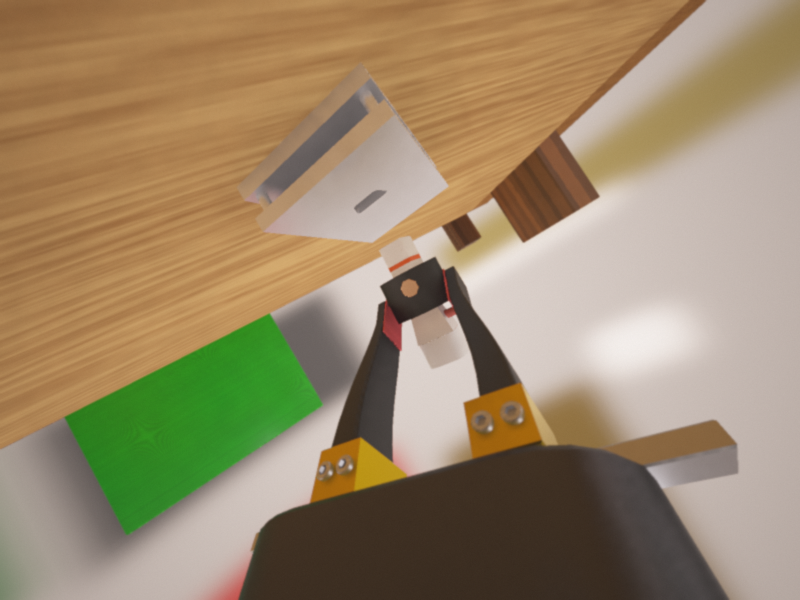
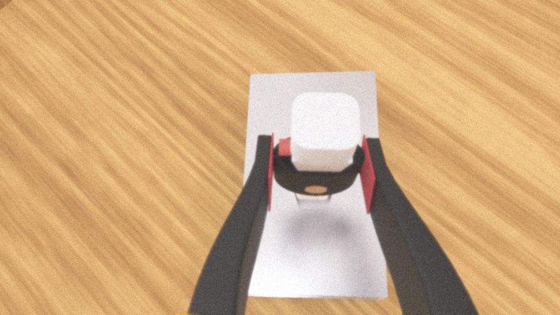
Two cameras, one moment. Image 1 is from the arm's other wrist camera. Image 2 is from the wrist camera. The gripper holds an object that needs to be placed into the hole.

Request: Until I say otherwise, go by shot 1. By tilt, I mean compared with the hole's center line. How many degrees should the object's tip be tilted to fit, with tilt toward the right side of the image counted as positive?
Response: -5°
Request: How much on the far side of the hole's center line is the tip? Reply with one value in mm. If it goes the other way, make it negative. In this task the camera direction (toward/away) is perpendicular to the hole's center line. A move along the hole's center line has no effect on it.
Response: -4
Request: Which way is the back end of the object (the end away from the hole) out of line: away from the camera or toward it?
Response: Away from the camera
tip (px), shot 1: (392, 243)
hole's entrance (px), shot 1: (368, 201)
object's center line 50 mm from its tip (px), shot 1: (435, 328)
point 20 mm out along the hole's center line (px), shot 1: (388, 231)
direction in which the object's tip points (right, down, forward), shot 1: [-0.45, -0.89, 0.00]
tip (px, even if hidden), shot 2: (312, 188)
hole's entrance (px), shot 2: (313, 196)
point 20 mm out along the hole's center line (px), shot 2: (312, 184)
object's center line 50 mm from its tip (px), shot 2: (321, 142)
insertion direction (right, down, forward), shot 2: [0.10, 0.36, 0.93]
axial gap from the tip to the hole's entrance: 28 mm
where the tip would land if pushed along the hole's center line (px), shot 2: (313, 204)
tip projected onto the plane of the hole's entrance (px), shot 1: (365, 199)
